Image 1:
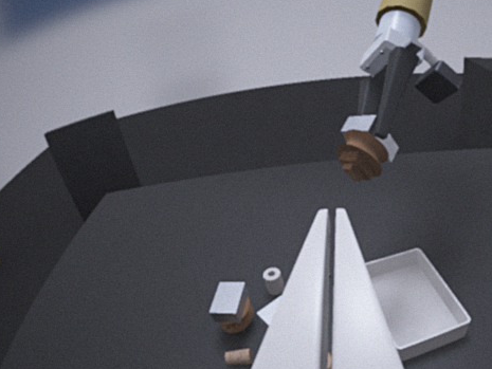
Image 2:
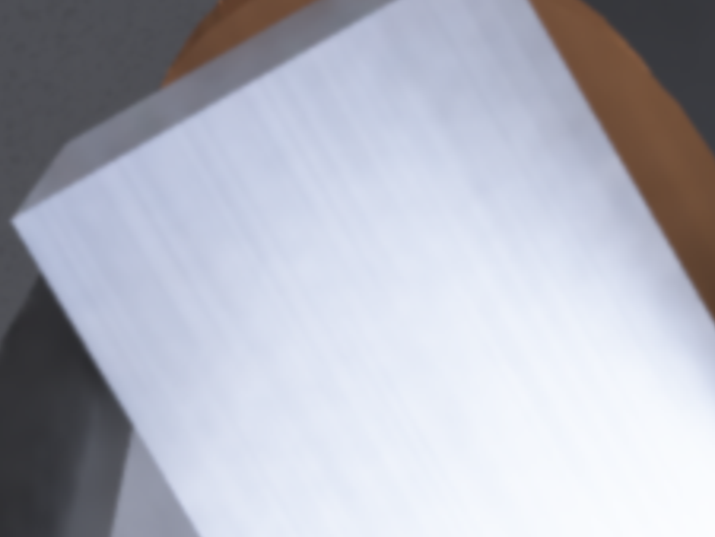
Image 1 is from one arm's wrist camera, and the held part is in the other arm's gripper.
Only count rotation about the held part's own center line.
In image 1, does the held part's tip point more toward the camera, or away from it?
Toward
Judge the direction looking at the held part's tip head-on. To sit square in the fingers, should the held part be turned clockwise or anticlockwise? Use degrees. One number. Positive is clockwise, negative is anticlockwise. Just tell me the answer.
-28
